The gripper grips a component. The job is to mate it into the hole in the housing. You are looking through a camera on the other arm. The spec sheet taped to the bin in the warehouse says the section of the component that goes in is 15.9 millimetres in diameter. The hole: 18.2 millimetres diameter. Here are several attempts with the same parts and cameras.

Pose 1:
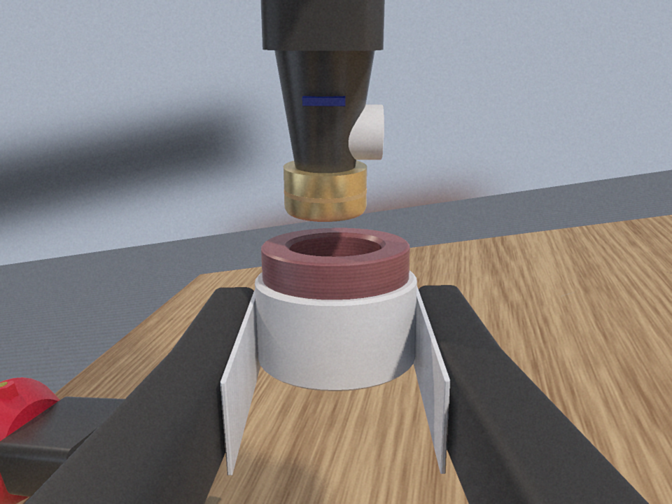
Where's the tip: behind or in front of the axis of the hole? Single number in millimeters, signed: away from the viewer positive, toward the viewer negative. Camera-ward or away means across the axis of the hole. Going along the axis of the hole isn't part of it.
0.3
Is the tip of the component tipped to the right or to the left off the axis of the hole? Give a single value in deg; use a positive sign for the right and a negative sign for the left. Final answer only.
-1
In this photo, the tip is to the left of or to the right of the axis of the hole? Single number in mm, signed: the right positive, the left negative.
-1.9
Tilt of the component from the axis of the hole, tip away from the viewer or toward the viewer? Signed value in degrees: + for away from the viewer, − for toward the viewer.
6
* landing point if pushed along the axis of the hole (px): (325, 243)
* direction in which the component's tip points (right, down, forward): [0.00, 0.94, 0.35]

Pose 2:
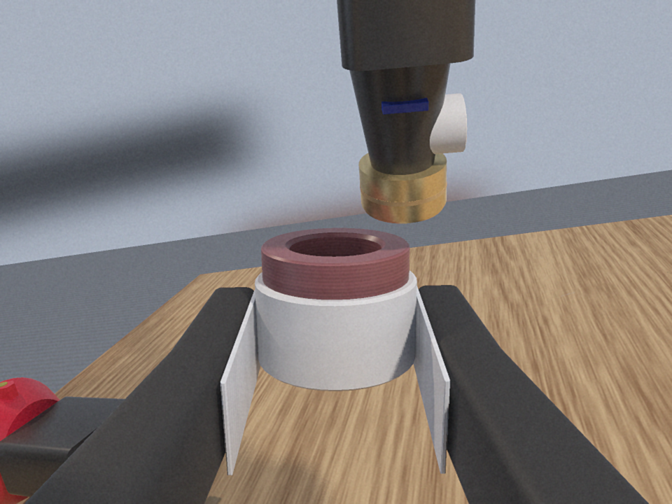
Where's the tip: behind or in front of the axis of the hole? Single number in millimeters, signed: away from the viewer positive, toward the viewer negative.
-2.4
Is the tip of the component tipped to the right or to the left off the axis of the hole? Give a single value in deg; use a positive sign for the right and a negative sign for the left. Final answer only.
3
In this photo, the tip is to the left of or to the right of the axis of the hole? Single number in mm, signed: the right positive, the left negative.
13.1
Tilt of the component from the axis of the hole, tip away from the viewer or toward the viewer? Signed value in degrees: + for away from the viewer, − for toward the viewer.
17
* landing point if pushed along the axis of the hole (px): (402, 246)
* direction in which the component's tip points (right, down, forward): [0.08, 0.85, 0.53]
